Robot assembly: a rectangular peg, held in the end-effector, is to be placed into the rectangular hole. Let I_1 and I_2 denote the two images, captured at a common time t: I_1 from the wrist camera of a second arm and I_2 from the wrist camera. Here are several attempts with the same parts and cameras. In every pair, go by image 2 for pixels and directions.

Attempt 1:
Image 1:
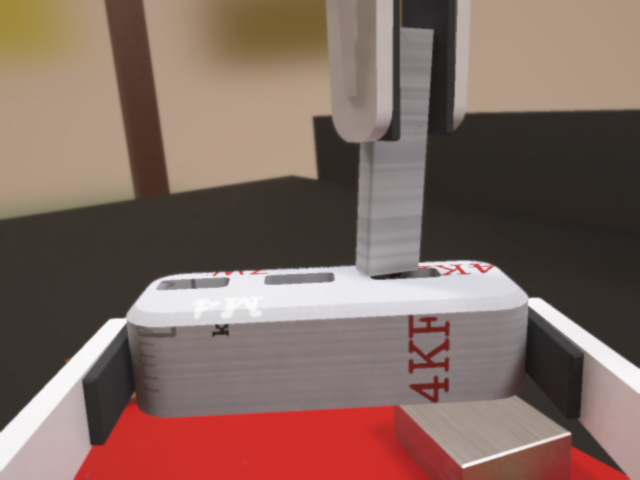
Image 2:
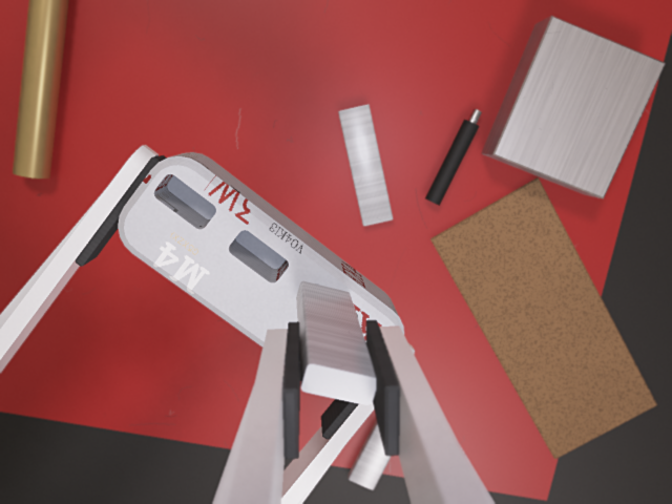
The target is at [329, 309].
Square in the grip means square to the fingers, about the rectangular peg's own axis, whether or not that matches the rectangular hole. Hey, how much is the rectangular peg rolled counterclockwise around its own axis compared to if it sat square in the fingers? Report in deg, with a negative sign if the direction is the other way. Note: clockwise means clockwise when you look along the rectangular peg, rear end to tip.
-16
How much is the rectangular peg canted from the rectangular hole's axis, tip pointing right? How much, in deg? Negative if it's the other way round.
-2
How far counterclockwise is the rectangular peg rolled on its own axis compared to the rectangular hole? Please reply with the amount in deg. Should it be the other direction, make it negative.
23
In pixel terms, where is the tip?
[323, 296]

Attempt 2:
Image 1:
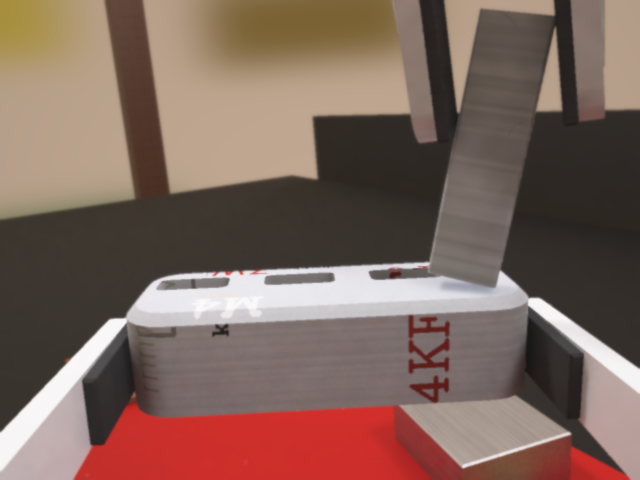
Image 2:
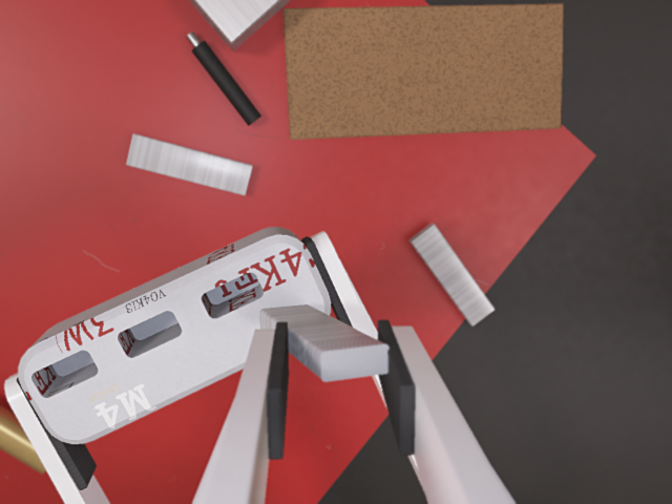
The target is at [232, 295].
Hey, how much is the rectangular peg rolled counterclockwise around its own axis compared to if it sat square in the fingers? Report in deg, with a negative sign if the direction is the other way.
1
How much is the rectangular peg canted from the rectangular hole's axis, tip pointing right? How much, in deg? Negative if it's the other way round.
-10
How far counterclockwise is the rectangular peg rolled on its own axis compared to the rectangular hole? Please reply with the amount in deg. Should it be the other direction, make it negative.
-23
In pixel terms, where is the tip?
[285, 317]
